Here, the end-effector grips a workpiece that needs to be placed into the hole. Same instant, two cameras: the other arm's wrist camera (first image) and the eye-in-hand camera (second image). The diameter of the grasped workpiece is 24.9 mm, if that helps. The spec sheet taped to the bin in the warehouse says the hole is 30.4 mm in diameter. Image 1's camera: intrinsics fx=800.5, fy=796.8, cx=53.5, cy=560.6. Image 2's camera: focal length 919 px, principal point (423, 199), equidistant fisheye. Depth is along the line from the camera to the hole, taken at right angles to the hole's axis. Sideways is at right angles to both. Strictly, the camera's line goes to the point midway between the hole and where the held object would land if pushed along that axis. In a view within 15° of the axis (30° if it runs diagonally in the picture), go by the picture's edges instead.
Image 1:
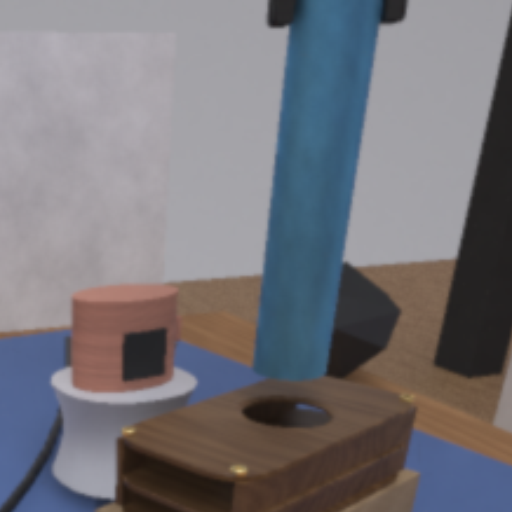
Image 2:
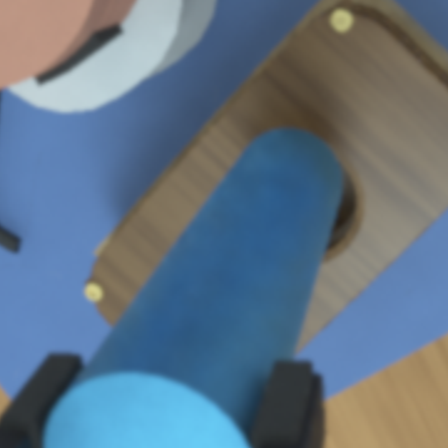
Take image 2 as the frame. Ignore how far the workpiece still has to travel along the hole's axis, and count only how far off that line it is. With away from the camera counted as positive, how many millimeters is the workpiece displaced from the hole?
-8.2 mm
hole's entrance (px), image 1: (286, 410)
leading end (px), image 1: (288, 370)
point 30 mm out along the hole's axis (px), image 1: (298, 323)
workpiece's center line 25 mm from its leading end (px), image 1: (298, 296)
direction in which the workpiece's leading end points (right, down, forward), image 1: [0.02, 0.87, 0.50]
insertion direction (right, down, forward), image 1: [0.02, 0.87, 0.50]
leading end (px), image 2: (288, 180)
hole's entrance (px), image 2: (294, 202)
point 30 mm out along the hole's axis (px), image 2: (276, 244)
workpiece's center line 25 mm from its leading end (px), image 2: (271, 214)
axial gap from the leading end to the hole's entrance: 11.8 mm
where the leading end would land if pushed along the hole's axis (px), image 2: (295, 167)
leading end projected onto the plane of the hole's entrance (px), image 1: (284, 402)
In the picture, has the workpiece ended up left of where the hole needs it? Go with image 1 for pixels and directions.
Yes
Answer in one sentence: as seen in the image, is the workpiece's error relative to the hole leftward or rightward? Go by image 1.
Its error is leftward.
